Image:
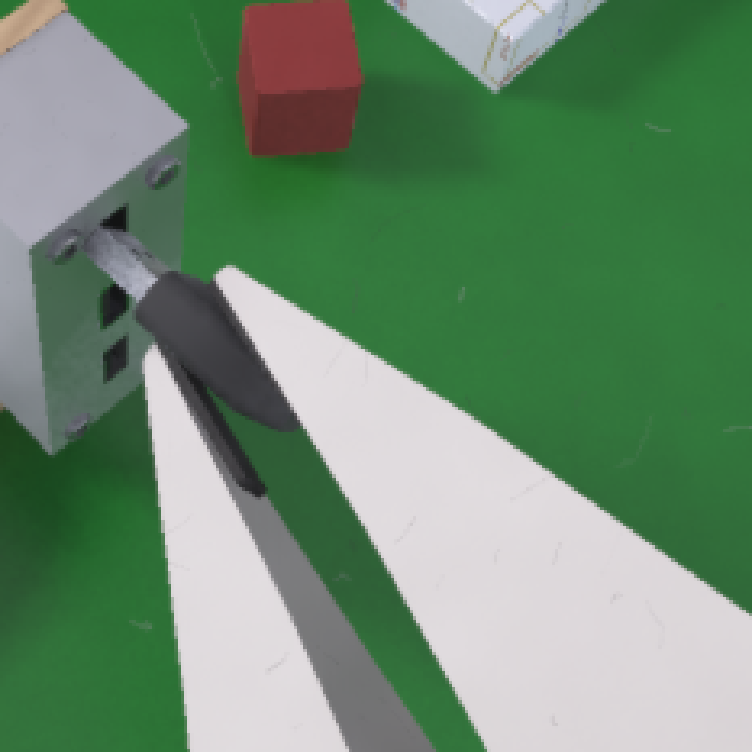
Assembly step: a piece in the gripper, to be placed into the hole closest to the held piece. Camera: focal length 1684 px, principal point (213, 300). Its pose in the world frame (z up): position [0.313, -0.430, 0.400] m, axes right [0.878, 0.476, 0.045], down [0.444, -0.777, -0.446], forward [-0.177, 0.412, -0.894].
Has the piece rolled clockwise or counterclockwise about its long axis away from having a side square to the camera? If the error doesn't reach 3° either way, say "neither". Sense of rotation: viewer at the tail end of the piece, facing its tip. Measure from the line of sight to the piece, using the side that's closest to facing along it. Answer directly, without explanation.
Counterclockwise
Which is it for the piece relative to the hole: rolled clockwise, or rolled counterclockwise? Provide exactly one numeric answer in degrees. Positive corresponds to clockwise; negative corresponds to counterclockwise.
-31
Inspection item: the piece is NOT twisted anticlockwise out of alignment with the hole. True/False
False
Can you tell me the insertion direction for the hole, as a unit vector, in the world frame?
[-0.95, 0.32, 0.00]
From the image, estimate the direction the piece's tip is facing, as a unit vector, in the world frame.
[-0.96, 0.28, 0.00]
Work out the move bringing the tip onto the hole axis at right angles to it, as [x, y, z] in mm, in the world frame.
[0.6, 1.8, -0.9]
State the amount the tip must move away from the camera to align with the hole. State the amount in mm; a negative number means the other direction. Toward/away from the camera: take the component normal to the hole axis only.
1
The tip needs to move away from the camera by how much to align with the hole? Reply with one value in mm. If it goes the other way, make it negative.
1
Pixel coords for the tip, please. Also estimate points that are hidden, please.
(105, 240)
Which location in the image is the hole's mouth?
(113, 234)
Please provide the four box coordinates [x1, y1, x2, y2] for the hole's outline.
[99, 202, 127, 265]
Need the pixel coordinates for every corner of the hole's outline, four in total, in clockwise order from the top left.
(99, 223), (127, 202), (127, 245), (100, 265)
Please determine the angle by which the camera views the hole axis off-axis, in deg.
69°
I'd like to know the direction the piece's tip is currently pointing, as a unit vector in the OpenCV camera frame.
[-0.71, -0.64, 0.28]
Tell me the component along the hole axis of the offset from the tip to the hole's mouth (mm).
0 mm
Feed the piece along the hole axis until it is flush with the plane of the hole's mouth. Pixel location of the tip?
(103, 239)
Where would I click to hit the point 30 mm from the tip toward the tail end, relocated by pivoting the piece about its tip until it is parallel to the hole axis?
(251, 385)
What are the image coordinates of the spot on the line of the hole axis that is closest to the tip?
(115, 236)
